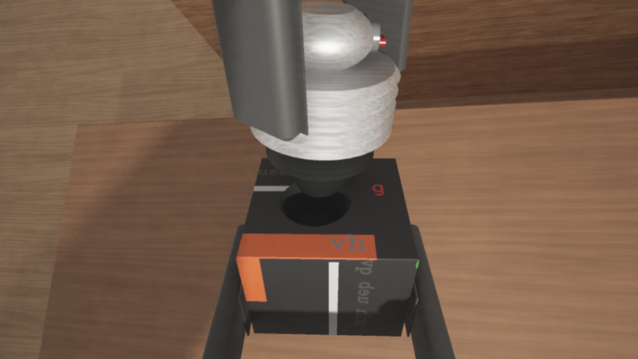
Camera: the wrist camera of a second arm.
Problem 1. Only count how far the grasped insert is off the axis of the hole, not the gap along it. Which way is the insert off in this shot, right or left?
It's off to the right.
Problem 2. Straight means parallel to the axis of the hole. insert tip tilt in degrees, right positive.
-3
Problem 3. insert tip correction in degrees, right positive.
3
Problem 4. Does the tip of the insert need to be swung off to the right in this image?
Yes.
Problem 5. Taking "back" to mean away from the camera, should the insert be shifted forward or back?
forward
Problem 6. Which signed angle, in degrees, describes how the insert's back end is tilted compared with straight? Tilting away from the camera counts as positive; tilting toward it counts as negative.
+2°
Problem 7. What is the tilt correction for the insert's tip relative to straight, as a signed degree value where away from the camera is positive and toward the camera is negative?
+2°
